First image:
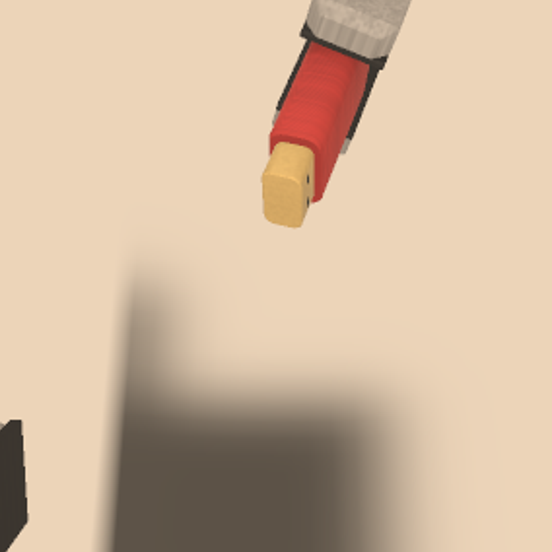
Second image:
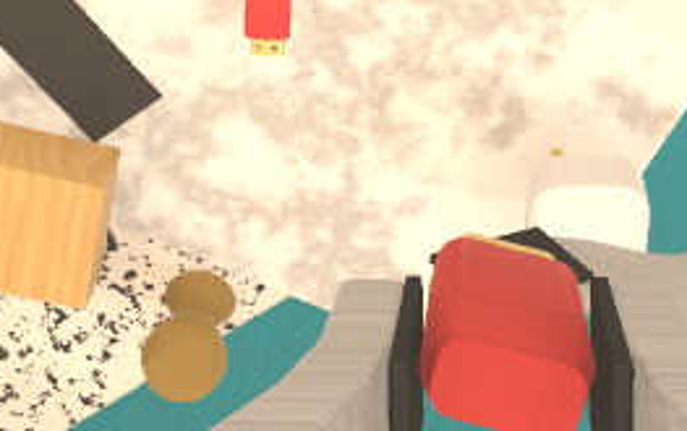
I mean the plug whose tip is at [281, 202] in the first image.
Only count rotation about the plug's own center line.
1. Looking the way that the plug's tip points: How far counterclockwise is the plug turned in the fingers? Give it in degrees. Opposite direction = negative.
-15
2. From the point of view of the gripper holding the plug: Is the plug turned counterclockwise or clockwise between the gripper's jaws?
Clockwise
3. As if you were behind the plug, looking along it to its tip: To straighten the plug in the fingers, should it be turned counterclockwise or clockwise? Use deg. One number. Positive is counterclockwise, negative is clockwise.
+15
